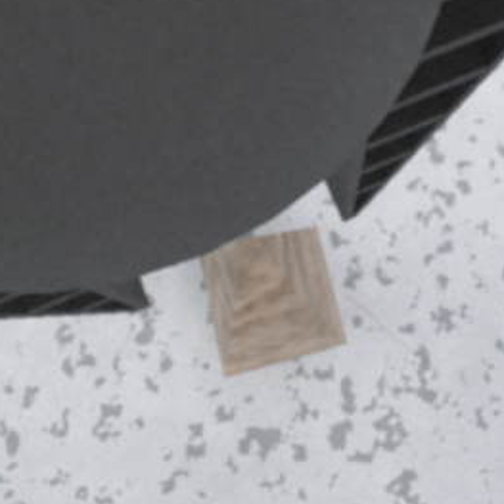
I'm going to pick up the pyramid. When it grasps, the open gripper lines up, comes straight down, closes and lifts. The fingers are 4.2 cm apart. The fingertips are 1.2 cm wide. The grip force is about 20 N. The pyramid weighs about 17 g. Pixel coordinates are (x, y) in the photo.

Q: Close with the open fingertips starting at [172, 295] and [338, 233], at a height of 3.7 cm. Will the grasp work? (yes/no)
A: yes
